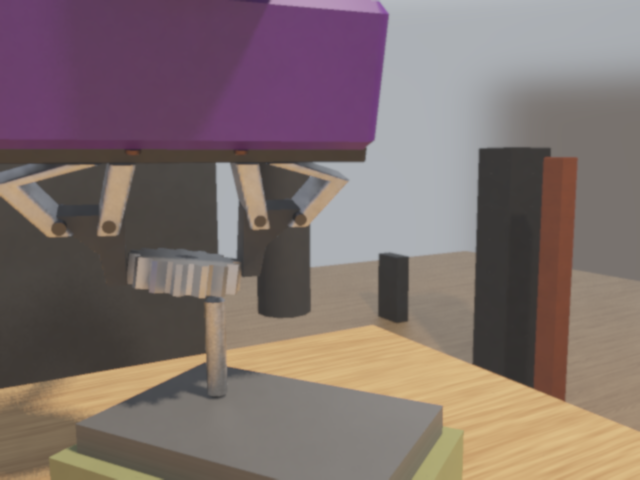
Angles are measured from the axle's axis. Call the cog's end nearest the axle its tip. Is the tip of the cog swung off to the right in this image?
No.
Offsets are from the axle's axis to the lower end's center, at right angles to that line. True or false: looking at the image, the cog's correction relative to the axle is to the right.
True
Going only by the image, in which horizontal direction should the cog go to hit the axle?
Rightward
